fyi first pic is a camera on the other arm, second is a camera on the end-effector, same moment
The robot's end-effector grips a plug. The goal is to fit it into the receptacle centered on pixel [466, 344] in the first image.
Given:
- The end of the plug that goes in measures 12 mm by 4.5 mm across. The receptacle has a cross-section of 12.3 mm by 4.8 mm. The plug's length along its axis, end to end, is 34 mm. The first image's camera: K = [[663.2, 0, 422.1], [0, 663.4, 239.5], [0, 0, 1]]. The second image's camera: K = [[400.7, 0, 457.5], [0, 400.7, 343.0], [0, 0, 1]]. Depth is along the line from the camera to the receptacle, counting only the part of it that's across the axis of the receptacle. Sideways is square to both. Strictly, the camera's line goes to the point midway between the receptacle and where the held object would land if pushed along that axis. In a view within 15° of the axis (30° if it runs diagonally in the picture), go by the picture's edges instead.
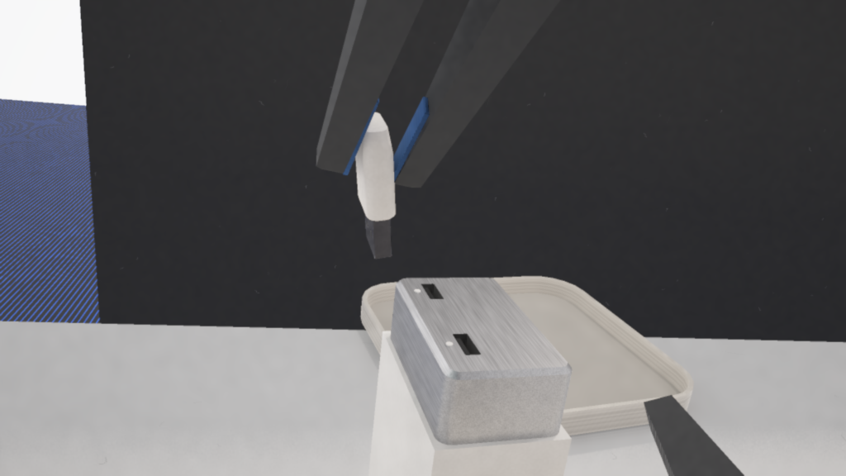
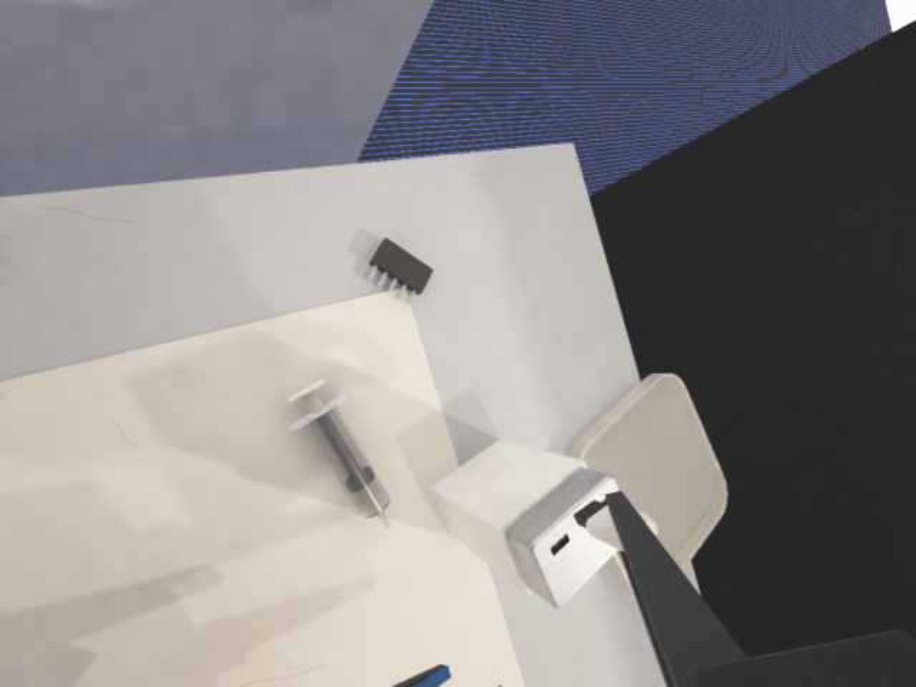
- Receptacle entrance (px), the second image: [560, 544]
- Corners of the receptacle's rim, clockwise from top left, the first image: [452, 334], [467, 333], [481, 354], [465, 355]
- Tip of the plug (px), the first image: [378, 246]
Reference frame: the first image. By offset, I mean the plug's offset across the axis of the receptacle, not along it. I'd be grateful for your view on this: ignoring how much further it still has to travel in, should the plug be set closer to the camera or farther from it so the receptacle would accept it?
farther
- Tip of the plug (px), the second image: [585, 511]
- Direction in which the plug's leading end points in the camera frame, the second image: [-0.25, 0.16, 0.95]
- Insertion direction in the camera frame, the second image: [-0.46, 0.08, 0.89]
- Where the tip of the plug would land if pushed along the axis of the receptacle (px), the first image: [369, 345]
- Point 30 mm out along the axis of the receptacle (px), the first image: [480, 246]
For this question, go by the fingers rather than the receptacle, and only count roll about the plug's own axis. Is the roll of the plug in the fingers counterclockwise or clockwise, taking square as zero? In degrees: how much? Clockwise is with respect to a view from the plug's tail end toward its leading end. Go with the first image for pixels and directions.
3° counterclockwise
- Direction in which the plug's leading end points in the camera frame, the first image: [0.01, 0.86, 0.52]
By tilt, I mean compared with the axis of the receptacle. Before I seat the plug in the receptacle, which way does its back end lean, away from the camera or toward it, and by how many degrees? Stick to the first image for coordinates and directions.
Toward the camera, by 12 degrees.
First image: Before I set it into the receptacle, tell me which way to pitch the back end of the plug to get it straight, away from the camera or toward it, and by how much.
Away from the camera by 12°
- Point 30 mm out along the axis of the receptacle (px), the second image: [608, 570]
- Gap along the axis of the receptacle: 29.5 mm
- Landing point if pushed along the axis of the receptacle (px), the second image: [540, 493]
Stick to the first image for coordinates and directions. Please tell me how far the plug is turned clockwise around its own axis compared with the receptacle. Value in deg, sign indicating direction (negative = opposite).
0
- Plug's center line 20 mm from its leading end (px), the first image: [374, 177]
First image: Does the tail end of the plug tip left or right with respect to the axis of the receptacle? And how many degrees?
6° left
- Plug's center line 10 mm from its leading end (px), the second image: [599, 517]
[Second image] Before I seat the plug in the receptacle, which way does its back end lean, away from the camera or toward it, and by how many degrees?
Toward the camera, by 13 degrees.
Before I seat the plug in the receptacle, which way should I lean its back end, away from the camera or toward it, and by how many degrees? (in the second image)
Away from the camera, by 13 degrees.
